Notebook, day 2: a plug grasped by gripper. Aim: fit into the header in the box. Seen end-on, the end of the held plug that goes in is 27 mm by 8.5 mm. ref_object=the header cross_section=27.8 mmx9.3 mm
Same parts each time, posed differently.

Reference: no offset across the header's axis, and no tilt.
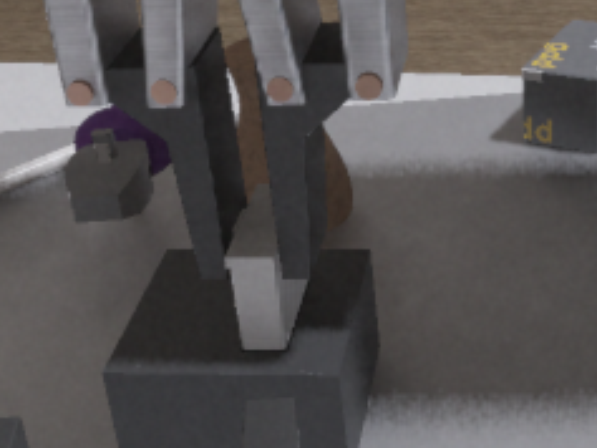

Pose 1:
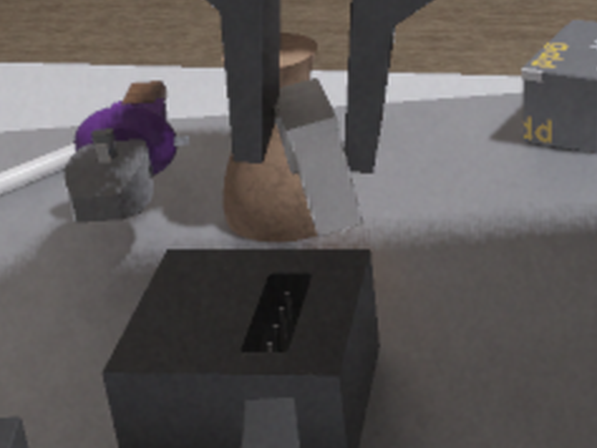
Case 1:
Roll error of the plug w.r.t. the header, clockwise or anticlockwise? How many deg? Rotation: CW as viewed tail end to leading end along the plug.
Anticlockwise, 18 degrees
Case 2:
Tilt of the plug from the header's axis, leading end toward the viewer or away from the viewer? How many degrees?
Toward, 8 degrees
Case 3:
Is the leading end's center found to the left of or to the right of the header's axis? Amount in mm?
Right, 12.8 mm
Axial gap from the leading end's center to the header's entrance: 23.9 mm

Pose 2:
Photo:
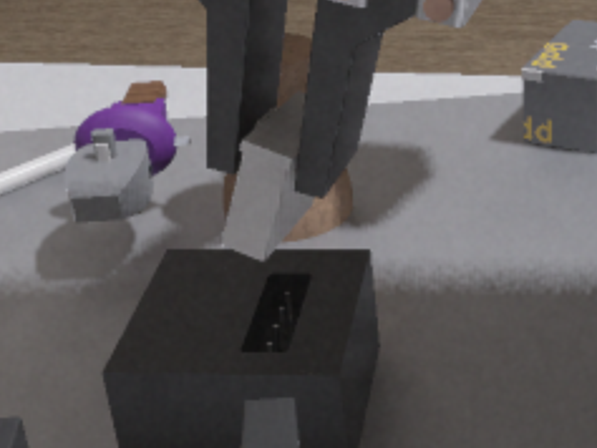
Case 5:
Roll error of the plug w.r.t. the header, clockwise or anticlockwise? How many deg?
Clockwise, 9 degrees
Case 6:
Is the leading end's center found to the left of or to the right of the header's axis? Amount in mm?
Right, 0.5 mm
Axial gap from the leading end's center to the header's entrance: 24.5 mm

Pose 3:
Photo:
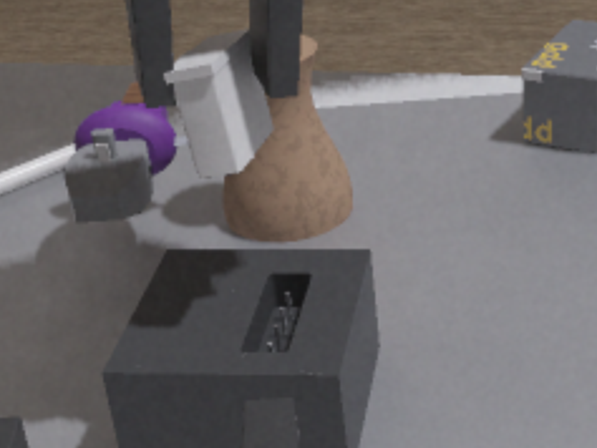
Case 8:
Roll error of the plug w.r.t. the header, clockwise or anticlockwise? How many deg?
0 degrees
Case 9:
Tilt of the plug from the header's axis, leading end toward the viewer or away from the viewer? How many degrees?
Toward, 11 degrees
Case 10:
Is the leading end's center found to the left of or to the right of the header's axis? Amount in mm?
Left, 3.3 mm
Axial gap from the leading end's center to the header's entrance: 31.4 mm

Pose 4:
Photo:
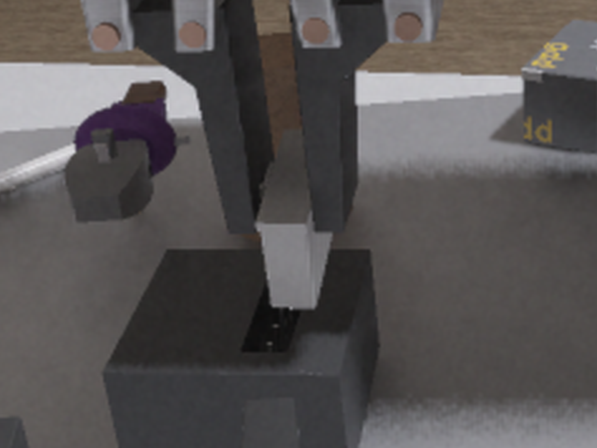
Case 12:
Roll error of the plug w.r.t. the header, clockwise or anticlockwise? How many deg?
0 degrees
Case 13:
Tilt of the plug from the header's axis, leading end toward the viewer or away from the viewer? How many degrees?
Away, 9 degrees
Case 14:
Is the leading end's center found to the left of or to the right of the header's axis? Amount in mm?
Right, 6.5 mm
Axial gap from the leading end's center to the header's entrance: 11.2 mm
